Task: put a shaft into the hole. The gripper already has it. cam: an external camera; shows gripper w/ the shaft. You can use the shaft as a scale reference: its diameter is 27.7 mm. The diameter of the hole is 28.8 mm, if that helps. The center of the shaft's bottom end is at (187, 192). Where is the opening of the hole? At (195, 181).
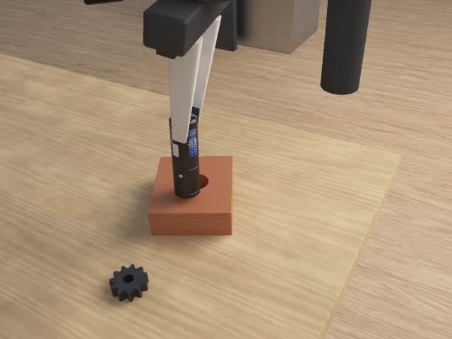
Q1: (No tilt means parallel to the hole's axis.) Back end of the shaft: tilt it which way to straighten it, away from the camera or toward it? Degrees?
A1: Toward the camera, 5°
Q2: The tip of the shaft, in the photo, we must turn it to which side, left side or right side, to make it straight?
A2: right
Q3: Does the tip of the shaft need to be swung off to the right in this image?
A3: Yes.
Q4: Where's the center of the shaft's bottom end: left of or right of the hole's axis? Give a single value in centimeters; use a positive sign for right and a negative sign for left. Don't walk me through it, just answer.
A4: -0.99
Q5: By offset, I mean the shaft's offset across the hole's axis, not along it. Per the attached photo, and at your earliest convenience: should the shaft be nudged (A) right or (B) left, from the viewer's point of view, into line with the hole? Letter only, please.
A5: A
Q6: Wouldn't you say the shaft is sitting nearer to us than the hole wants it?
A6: Yes
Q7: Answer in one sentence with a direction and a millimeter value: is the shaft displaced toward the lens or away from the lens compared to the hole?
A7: It is displaced 19.8 mm toward the lens.
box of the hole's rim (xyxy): [182, 173, 208, 189]
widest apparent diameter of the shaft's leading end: 23 px
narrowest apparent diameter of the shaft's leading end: 13 px
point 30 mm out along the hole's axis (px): (193, 159)
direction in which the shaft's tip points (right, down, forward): [0.00, 0.85, 0.52]
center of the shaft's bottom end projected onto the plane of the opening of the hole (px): (187, 193)
